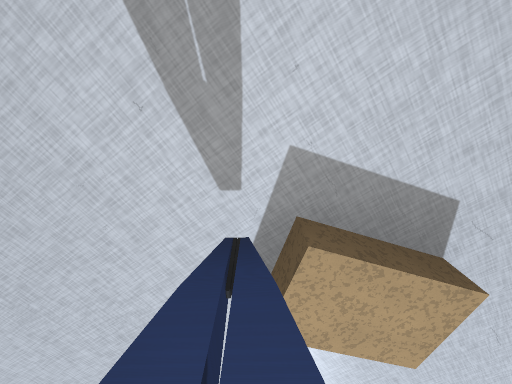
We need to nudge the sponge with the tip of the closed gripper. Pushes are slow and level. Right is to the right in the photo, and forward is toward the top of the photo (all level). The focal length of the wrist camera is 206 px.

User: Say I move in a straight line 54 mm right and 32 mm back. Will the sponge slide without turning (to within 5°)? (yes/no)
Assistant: yes

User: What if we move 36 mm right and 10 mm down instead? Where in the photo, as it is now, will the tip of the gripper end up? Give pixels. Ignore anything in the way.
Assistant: [304, 229]

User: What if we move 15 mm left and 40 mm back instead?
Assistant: [212, 299]

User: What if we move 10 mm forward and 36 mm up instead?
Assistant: [228, 281]

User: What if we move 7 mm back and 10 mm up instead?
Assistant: [236, 265]
